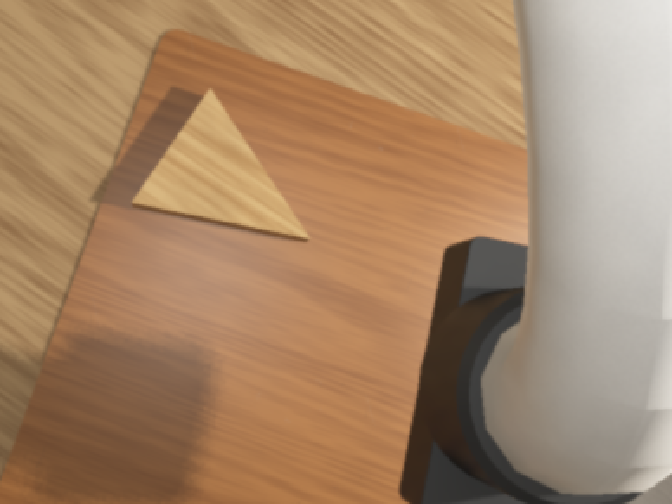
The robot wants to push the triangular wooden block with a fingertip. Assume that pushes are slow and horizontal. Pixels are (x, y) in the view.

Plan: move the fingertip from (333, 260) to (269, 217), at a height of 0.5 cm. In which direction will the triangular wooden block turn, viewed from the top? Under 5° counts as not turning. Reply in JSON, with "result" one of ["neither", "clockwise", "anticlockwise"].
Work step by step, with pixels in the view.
In the view, it goes mostly left.
The center of mass is at (216, 179).
The push's line passes through the center of mass.
Pushing left, through the center of mass, slides it with almost no turn.
Answer: {"result": "neither"}
